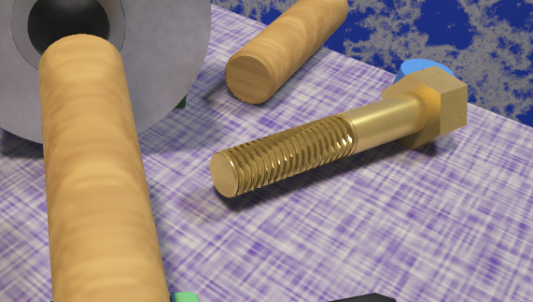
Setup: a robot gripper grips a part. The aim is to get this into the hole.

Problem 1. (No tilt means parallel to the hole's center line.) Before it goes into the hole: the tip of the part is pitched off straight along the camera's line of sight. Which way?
Toward the lens

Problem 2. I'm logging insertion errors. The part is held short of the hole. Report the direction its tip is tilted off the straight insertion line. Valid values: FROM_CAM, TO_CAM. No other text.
TO_CAM

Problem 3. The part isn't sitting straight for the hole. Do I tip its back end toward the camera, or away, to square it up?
Toward

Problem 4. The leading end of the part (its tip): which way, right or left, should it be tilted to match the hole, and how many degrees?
Right, 3.8°

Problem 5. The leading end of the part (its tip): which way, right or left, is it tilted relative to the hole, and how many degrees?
Left, 3.8°

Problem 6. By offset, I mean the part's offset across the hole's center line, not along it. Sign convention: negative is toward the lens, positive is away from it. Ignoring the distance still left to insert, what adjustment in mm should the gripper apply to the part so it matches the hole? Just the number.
-3.1

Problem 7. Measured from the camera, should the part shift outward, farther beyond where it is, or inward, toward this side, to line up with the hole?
Inward

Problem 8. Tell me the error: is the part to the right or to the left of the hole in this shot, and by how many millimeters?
To the right, 3.8 millimeters

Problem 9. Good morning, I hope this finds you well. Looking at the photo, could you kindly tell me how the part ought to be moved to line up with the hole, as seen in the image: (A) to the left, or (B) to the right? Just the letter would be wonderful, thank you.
A
